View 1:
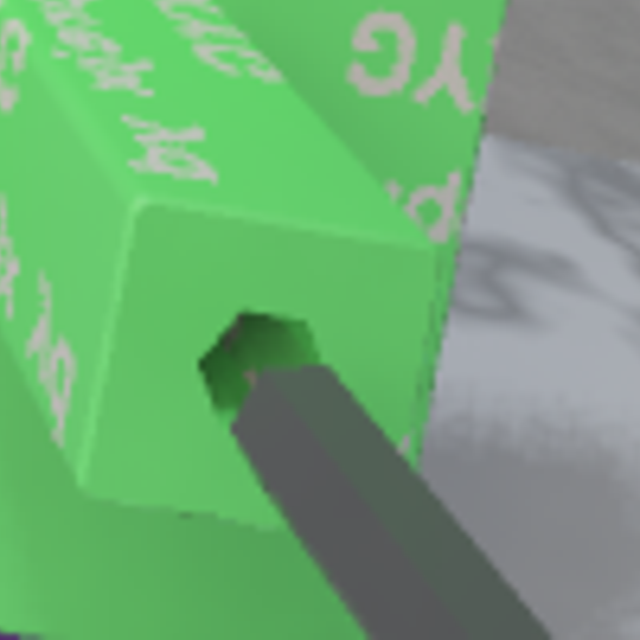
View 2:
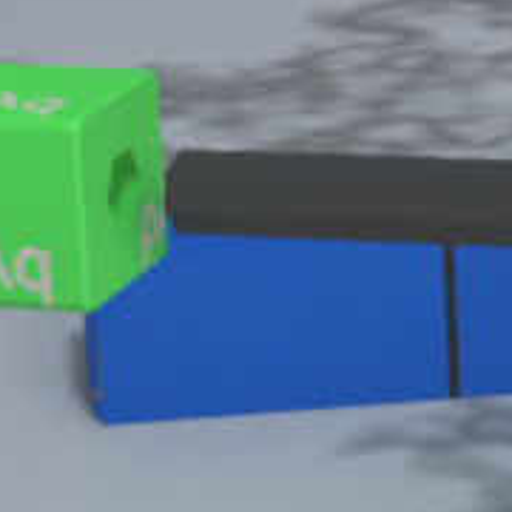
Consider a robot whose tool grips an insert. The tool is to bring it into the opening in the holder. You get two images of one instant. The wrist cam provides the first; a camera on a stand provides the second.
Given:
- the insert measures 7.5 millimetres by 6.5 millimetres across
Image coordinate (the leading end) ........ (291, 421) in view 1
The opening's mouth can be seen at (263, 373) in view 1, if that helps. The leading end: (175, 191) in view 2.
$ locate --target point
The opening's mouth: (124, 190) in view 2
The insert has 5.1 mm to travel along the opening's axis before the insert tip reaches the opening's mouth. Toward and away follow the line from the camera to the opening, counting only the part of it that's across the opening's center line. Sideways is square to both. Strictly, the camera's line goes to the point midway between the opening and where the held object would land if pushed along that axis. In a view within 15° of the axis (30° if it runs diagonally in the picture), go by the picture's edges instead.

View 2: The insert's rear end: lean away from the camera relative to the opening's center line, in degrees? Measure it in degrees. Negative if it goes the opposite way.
3

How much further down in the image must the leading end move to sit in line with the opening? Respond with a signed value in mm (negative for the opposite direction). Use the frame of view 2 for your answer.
0.1

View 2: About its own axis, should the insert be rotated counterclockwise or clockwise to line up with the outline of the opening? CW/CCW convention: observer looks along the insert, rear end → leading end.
clockwise

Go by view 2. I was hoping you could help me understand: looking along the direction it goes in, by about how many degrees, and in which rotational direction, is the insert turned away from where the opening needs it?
10° counterclockwise

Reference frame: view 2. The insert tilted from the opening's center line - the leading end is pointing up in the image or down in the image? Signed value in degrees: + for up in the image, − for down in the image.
-1

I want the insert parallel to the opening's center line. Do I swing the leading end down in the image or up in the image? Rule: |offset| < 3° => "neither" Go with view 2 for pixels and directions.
neither
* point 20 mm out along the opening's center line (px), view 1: (431, 617)
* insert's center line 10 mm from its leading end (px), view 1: (384, 543)
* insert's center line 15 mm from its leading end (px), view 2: (339, 197)
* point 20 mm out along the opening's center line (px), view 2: (337, 201)
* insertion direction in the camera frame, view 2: [-0.92, -0.06, 0.39]
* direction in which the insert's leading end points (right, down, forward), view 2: [-0.94, -0.04, 0.34]
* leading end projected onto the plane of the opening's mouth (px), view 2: (121, 188)
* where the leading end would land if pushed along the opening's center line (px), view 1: (254, 367)

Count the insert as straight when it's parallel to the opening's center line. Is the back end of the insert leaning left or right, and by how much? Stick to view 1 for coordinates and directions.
Right, 2°

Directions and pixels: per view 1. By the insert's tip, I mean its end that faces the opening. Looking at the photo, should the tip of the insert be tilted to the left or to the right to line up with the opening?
To the right.
